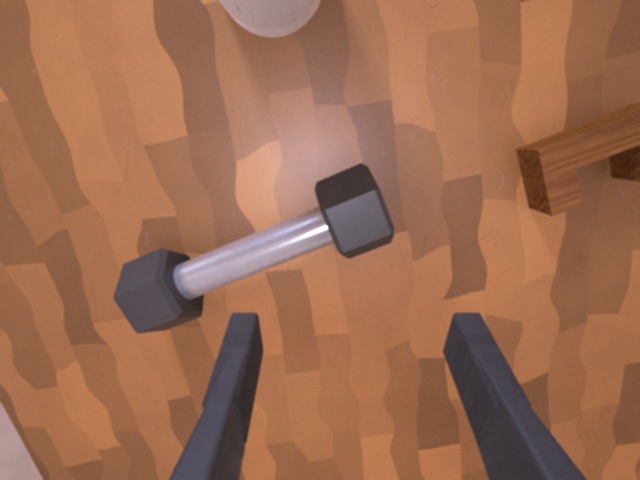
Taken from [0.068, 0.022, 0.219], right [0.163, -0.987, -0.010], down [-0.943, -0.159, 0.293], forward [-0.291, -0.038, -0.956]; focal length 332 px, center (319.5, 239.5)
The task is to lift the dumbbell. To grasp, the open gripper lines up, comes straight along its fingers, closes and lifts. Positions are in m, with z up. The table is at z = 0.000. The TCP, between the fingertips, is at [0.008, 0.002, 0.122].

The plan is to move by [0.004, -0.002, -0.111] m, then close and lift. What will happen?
A finger hits the dumbbell on the way in.

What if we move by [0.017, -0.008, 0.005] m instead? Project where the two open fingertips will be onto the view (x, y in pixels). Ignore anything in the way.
[291, 297] and [494, 296]

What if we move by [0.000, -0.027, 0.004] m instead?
[340, 351] and [530, 351]
